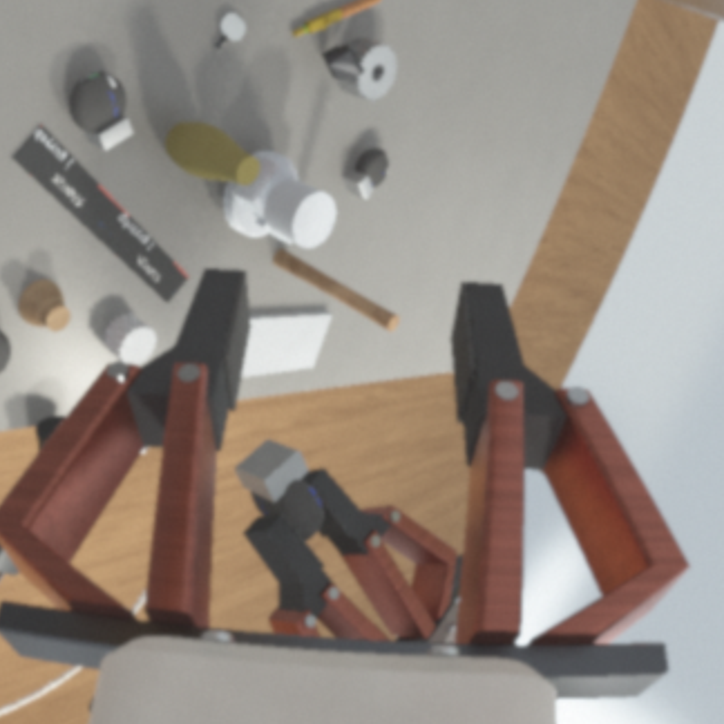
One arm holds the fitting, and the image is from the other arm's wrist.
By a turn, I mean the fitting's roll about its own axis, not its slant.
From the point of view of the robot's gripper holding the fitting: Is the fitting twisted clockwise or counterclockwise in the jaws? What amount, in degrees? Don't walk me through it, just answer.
Counterclockwise, 6.4 degrees
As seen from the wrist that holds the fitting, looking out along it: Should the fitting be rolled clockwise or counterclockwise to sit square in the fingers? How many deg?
Clockwise, 6.4 degrees
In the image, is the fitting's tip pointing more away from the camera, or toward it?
Toward
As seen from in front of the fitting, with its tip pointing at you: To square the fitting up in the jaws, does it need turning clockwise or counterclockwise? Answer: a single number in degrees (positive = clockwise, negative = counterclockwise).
-6.4
